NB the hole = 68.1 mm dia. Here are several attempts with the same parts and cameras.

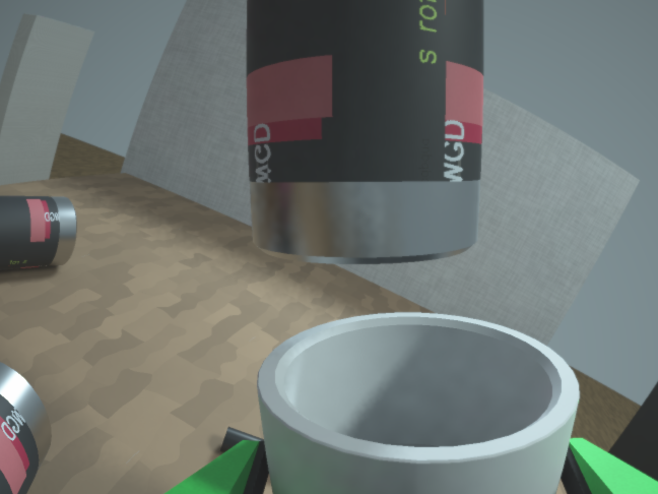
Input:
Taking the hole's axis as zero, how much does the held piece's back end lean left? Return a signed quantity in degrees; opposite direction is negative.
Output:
0.0
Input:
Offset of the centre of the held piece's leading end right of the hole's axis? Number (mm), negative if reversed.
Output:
-14.6
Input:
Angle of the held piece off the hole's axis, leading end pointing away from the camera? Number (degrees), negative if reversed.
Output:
0.0
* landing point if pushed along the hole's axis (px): (365, 330)

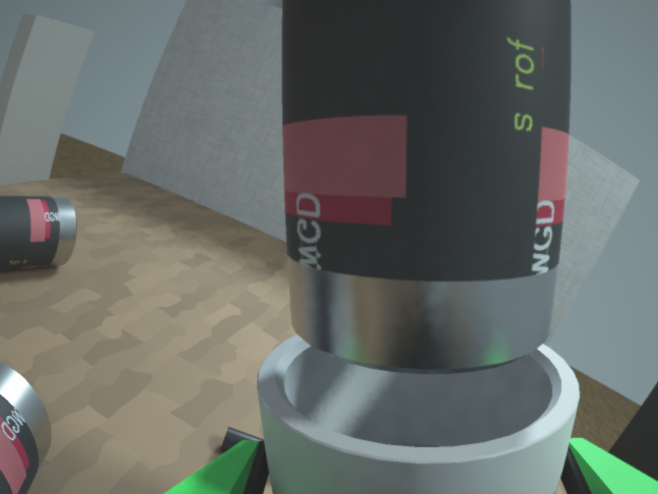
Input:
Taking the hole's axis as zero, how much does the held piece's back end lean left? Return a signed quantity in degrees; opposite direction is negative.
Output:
0.0
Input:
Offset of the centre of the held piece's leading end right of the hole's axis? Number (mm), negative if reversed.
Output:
0.0
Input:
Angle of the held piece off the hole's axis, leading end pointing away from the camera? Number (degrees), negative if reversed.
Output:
0.0
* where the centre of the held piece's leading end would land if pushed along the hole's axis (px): (419, 364)

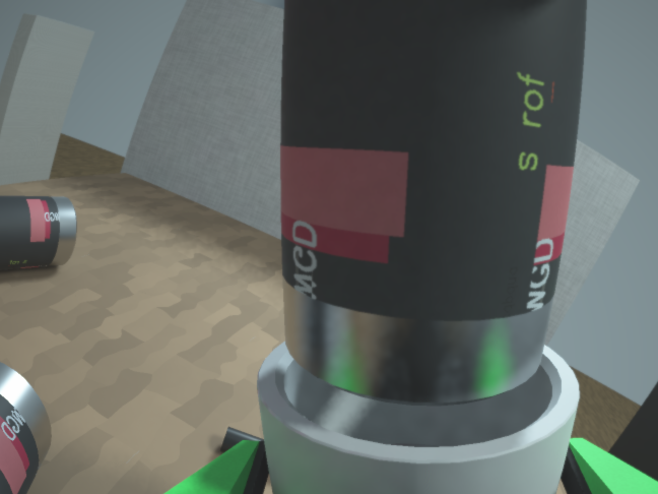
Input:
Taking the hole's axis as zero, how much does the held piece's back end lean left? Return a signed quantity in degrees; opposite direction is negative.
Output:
-2.4
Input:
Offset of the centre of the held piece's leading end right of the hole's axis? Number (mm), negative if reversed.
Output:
-1.5
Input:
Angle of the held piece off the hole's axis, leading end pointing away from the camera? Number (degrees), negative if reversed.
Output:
2.5
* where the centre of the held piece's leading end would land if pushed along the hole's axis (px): (412, 366)

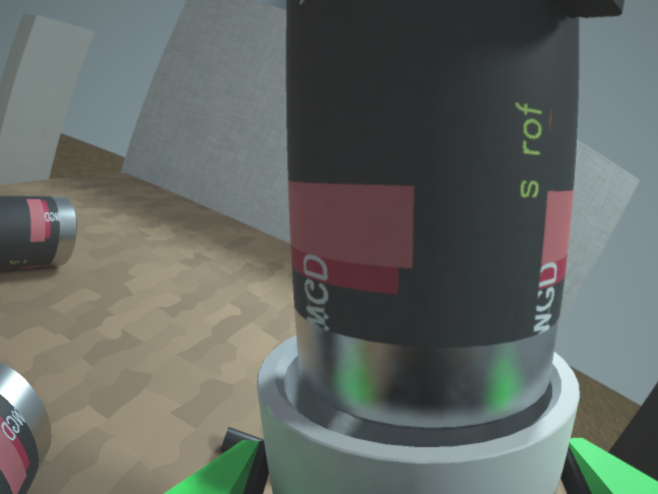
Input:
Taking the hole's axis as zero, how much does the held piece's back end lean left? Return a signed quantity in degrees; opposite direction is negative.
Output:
0.0
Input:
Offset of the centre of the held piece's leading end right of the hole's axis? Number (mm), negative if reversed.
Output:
1.4
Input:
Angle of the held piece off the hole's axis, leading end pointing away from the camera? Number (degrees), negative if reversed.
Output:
0.0
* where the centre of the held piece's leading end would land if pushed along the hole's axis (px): (424, 367)

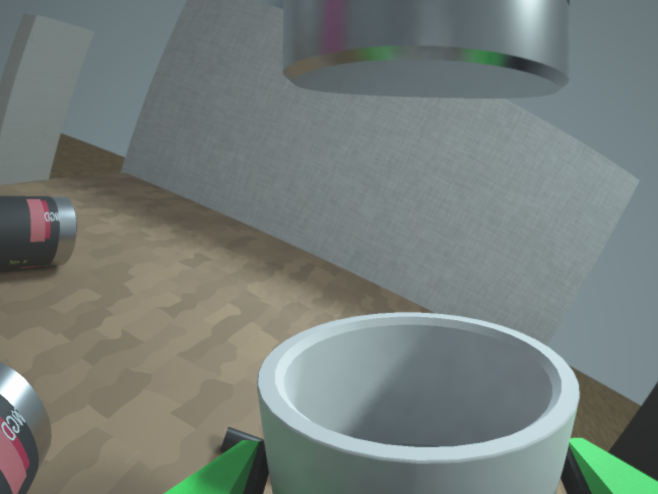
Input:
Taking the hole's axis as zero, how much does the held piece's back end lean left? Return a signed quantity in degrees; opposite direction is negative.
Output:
-0.1
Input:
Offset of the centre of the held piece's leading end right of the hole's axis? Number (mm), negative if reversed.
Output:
-0.1
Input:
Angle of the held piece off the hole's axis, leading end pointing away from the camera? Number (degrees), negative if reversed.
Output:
0.2
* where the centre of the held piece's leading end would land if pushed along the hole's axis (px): (418, 363)

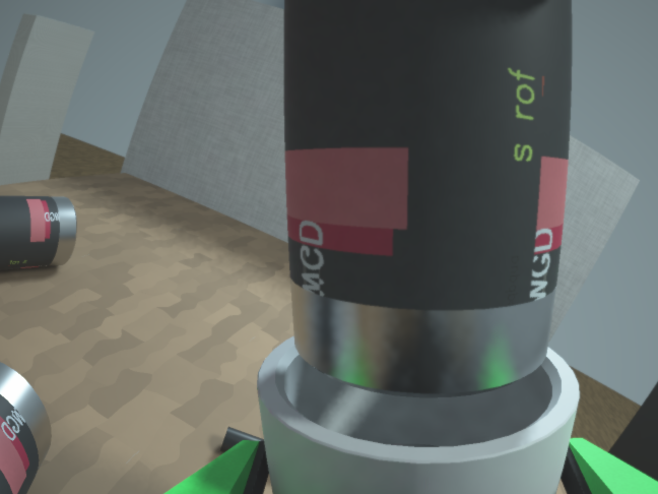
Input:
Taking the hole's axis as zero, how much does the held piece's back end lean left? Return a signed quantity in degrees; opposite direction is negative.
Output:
0.0
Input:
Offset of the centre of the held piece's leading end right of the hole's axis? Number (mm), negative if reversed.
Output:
0.2
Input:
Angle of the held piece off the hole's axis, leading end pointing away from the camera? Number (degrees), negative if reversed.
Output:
0.1
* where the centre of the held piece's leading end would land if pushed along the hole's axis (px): (420, 363)

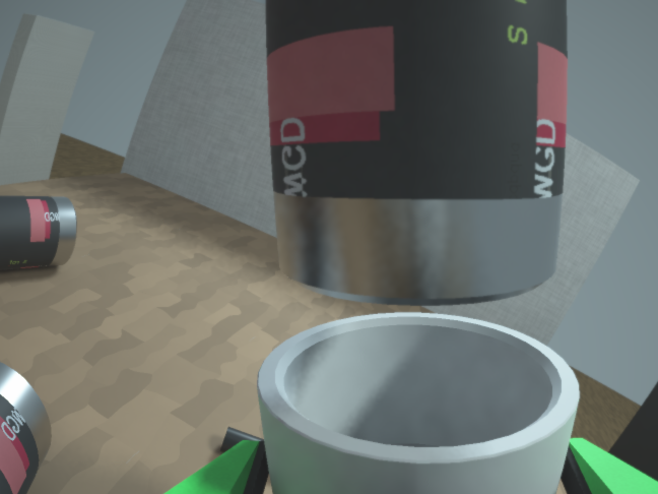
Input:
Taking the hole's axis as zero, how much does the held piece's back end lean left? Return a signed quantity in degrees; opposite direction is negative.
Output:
1.1
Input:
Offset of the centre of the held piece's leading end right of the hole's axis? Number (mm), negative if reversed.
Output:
-1.1
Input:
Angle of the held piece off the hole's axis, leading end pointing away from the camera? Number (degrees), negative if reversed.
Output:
1.8
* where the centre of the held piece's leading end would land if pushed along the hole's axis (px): (414, 368)

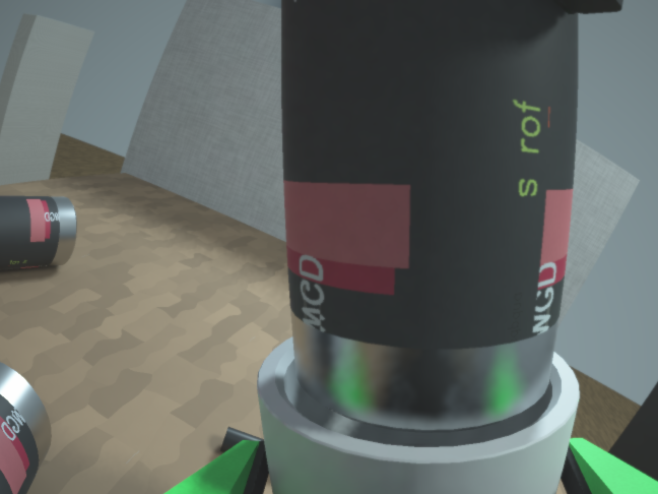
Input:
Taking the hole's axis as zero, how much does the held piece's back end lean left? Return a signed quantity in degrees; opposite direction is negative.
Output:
0.2
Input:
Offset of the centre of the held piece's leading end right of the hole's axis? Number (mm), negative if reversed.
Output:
0.9
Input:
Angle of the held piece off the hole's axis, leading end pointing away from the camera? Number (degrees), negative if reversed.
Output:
0.1
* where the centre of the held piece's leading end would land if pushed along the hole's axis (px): (422, 369)
